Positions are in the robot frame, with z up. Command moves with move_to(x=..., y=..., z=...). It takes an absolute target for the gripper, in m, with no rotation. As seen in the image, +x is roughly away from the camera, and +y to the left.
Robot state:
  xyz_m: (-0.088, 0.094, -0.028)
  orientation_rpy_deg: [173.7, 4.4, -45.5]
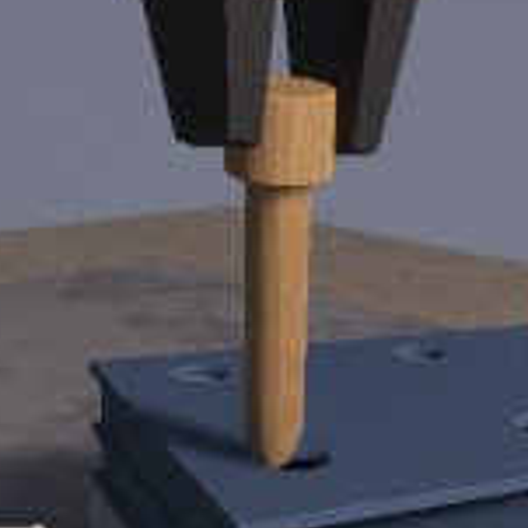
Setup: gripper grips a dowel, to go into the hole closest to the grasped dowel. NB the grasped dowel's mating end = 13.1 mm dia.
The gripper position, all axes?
(-0.088, 0.094, -0.028)

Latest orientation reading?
[173.7, 4.4, -45.5]
